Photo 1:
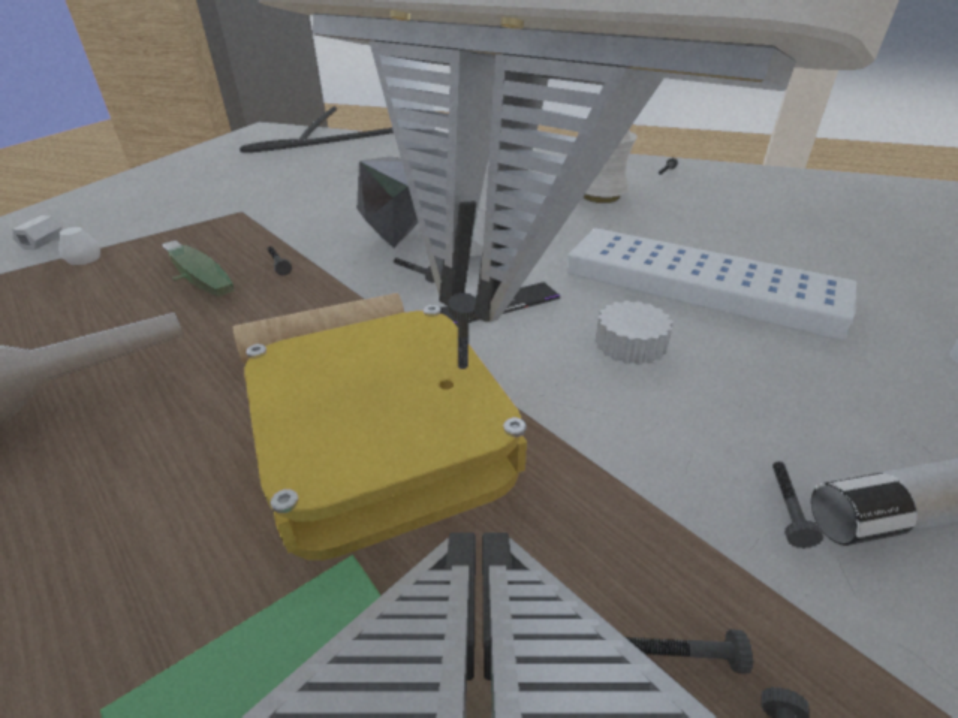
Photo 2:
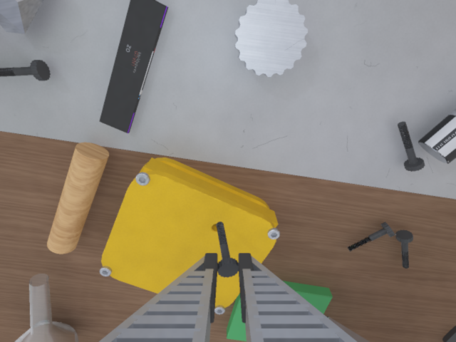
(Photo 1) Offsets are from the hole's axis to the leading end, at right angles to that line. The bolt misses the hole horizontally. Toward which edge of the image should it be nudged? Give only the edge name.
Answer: left
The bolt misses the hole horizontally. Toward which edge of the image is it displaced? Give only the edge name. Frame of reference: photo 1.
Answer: right
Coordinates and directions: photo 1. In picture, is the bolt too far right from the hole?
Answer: Yes
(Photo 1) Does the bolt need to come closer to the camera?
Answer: Yes.
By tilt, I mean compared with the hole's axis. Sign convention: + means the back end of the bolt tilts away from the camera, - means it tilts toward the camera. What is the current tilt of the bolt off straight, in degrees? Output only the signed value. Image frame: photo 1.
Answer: -11
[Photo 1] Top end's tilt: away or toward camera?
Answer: toward
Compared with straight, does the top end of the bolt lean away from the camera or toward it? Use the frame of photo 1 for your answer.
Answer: toward
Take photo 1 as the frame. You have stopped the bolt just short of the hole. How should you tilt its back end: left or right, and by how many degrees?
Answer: Left, 2°
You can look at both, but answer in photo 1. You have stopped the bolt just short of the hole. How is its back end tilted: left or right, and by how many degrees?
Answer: Right, 2°
